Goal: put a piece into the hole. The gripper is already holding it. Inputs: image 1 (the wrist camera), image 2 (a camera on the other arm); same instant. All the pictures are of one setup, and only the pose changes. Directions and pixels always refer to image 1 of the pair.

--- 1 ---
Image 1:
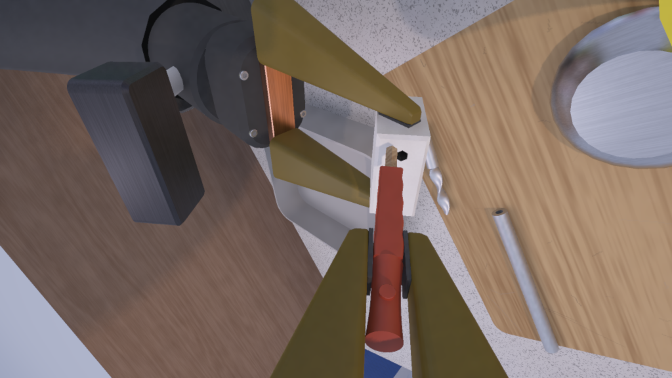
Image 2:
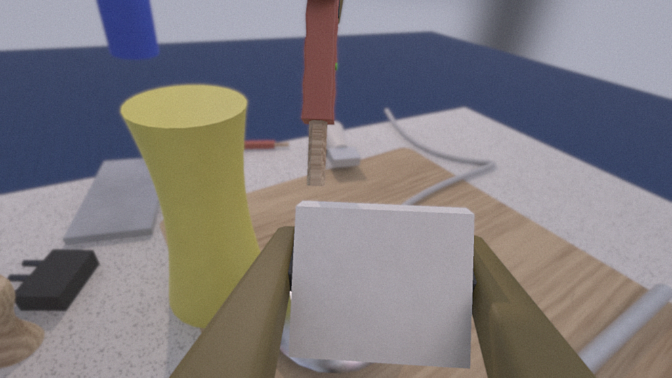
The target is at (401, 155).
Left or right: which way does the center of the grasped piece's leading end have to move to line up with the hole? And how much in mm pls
right, 3.6 mm
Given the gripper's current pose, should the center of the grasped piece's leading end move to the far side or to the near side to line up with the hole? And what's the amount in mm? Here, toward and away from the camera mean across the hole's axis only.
far side, 5.2 mm
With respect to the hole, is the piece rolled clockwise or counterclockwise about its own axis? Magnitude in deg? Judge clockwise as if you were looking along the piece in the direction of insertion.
0 deg
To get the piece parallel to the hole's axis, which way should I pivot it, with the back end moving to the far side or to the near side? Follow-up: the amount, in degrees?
far side, 1 deg
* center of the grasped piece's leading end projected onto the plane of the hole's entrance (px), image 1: (391, 145)
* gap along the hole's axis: 3.7 mm

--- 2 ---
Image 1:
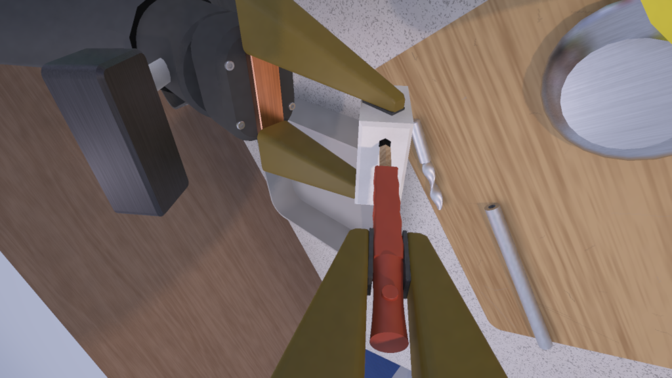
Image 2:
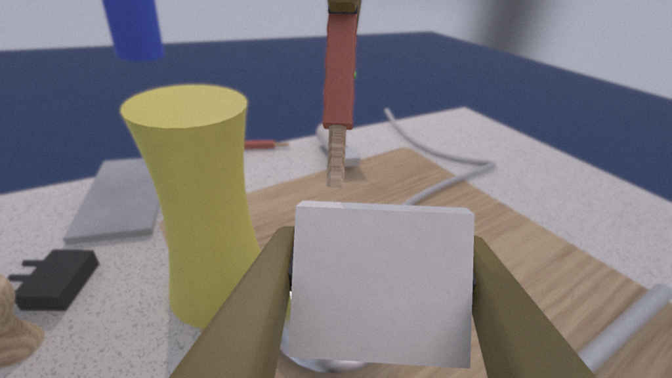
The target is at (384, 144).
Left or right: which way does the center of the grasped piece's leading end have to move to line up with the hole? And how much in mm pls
0.0 mm
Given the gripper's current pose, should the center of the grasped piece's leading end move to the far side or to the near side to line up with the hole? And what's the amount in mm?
0.0 mm
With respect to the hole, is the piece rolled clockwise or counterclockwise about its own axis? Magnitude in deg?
0 deg
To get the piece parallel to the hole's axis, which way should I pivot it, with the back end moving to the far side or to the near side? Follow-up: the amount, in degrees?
0 deg
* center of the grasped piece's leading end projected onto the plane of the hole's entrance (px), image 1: (384, 144)
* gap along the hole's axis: 3.9 mm

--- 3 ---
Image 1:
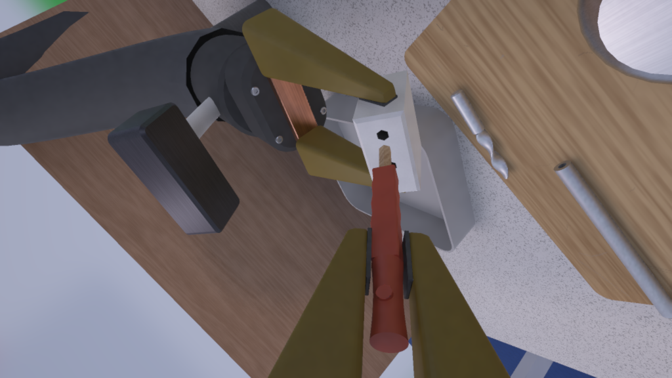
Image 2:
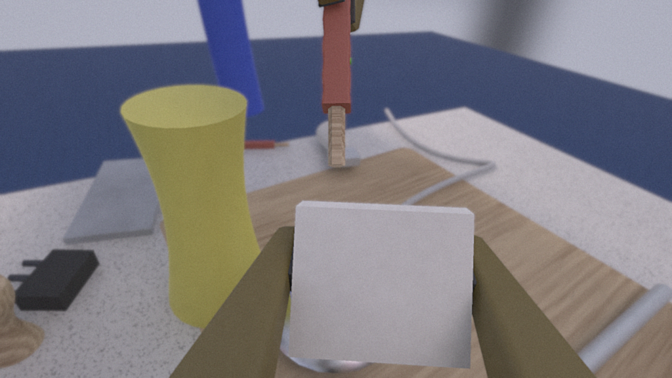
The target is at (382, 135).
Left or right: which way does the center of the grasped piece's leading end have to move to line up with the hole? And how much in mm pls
left, 1.6 mm
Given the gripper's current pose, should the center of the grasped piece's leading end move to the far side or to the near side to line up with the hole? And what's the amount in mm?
far side, 0.5 mm
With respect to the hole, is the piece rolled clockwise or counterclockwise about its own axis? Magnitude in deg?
0 deg
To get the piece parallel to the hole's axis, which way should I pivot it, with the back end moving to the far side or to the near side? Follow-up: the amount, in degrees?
far side, 5 deg
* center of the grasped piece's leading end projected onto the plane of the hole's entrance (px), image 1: (387, 134)
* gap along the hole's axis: 9.6 mm

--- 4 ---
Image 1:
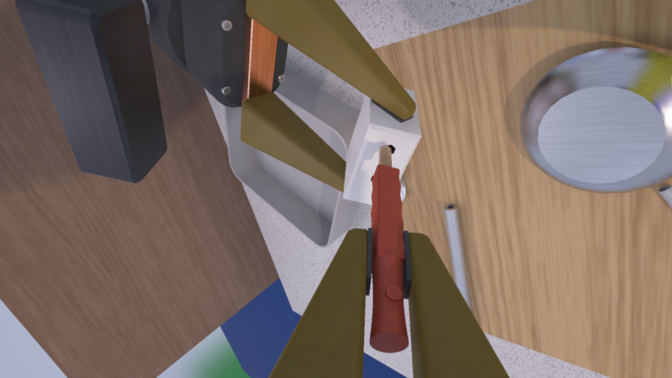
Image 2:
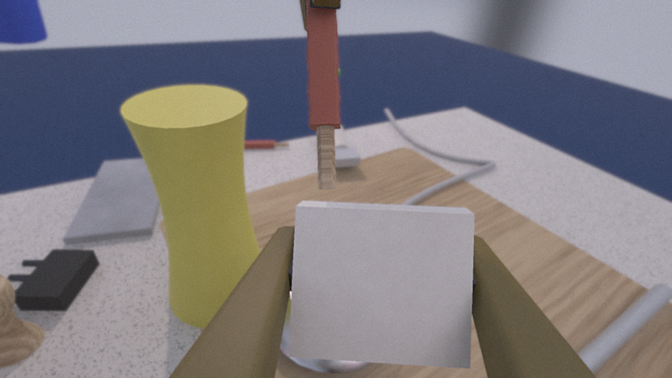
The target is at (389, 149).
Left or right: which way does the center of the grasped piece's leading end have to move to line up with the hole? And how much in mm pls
right, 1.5 mm
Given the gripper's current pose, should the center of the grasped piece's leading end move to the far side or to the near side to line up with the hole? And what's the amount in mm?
far side, 2.5 mm
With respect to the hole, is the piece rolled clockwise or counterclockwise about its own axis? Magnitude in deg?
counterclockwise, 1 deg
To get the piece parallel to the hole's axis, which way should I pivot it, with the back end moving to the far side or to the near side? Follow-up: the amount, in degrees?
far side, 5 deg
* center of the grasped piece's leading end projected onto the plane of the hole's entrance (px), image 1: (384, 144)
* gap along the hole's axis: 3.1 mm

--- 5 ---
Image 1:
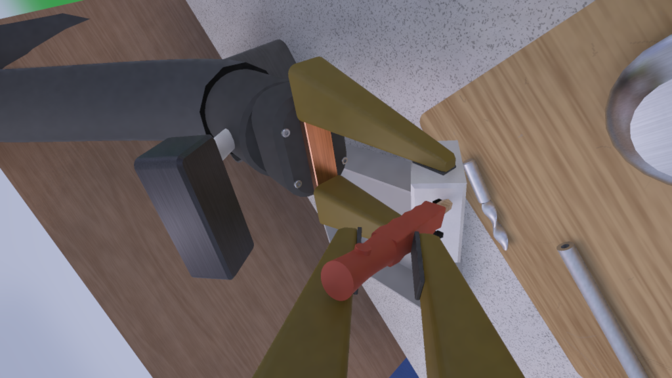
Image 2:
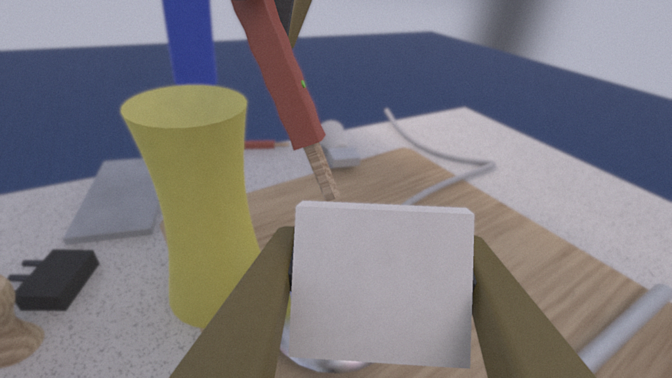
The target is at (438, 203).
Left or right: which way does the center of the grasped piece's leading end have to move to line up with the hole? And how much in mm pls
left, 2.9 mm
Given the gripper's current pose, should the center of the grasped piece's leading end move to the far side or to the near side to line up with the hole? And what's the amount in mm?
far side, 0.4 mm
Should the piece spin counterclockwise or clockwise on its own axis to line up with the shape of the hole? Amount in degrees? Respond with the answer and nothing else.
counterclockwise, 9 deg
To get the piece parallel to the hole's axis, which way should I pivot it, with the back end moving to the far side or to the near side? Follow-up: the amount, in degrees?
far side, 26 deg
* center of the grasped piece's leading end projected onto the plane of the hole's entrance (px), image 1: (446, 202)
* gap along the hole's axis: 1.3 mm

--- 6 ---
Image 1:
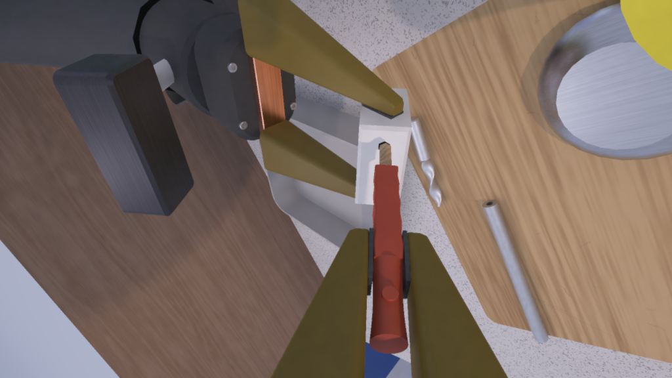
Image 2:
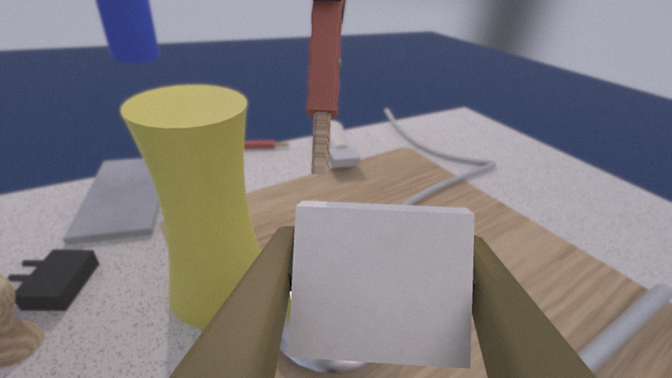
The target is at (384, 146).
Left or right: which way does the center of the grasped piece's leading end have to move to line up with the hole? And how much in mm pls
left, 0.4 mm
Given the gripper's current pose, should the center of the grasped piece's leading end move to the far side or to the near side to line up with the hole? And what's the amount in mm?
far side, 4.1 mm
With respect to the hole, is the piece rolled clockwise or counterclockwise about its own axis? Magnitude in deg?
0 deg
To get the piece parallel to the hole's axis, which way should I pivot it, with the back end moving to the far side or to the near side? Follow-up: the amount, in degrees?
0 deg
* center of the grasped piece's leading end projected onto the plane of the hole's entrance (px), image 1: (385, 137)
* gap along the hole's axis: 7.1 mm
